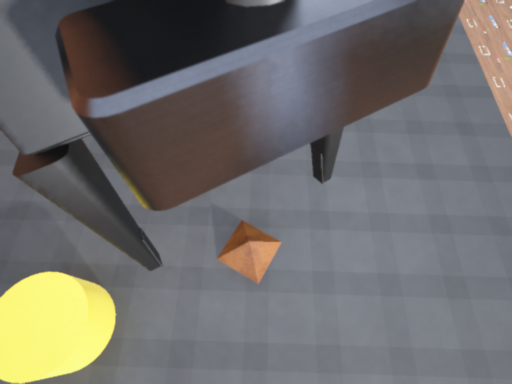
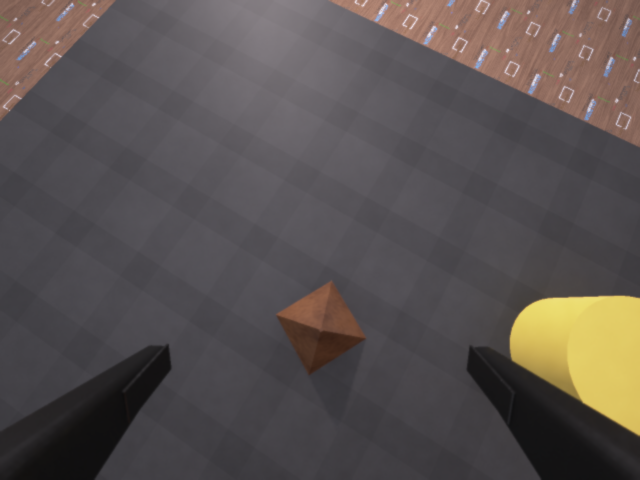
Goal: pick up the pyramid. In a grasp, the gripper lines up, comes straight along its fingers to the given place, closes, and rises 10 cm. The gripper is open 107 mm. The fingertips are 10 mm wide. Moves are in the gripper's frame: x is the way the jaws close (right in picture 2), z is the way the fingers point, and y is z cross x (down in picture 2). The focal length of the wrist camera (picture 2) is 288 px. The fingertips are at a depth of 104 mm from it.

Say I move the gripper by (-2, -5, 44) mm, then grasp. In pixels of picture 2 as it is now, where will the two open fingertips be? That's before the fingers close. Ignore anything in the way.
(210, 295) and (422, 296)

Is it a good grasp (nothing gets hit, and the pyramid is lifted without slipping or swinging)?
No.

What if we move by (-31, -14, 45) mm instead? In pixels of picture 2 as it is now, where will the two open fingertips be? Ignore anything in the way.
(150, 276) and (364, 277)

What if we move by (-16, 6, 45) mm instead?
(185, 313) and (392, 314)

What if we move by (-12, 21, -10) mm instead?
(126, 430) and (440, 431)

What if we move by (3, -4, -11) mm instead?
(160, 366) and (497, 367)

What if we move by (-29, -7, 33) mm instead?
(142, 299) and (373, 300)

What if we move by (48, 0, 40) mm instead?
(308, 308) and (524, 309)

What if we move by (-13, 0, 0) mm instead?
(134, 356) and (431, 357)
